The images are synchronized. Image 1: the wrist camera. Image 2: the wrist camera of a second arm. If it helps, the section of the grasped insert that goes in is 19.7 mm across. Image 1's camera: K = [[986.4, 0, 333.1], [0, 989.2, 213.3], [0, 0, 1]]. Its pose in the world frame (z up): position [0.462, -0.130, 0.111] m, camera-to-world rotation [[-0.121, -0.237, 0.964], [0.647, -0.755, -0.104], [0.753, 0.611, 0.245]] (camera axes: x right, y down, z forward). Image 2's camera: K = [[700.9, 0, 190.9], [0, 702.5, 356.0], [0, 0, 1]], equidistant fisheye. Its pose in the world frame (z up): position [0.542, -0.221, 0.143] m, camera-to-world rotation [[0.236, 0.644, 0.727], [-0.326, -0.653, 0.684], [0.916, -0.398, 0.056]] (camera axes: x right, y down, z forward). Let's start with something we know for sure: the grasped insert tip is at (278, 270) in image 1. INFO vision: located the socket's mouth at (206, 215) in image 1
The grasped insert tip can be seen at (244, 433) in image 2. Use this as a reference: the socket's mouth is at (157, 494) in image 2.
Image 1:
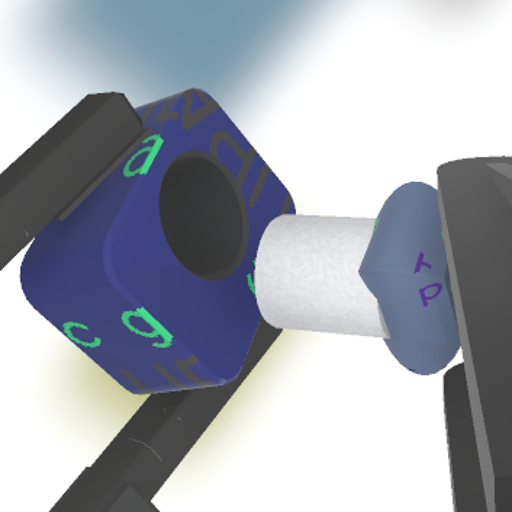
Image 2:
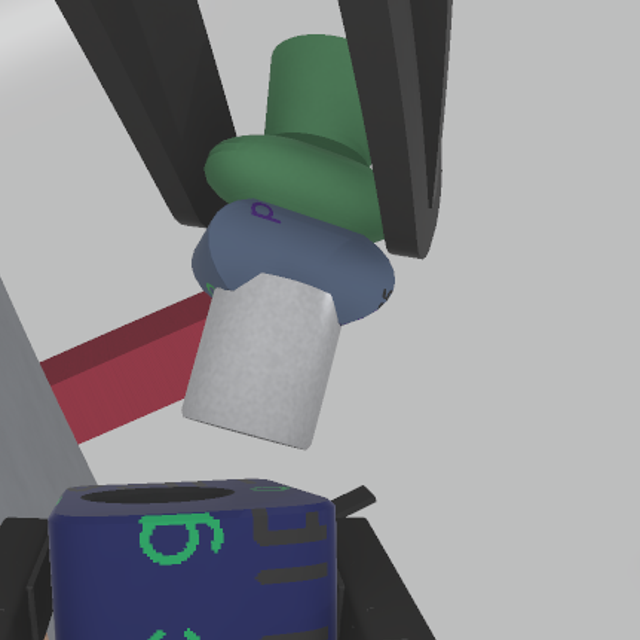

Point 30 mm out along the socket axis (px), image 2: (150, 294)
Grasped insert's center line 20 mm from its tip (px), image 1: (388, 278)
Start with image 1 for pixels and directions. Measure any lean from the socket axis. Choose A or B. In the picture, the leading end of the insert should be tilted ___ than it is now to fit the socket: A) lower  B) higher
A
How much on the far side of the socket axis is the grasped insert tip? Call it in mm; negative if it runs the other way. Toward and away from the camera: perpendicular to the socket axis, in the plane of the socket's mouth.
5
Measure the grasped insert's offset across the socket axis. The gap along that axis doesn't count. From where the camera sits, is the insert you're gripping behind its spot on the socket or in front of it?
Behind
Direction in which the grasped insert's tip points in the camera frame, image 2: [-0.27, 0.96, -0.10]
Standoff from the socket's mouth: 9 mm
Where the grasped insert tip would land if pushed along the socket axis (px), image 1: (240, 278)
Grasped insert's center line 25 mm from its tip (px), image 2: (287, 271)
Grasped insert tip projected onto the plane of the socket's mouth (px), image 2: (246, 492)
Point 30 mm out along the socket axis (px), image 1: (349, 179)
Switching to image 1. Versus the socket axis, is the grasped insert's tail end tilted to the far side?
Yes
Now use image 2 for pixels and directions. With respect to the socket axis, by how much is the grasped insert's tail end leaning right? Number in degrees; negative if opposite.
17.6
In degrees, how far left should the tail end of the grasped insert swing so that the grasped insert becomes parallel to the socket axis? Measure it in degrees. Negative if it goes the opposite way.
17.6
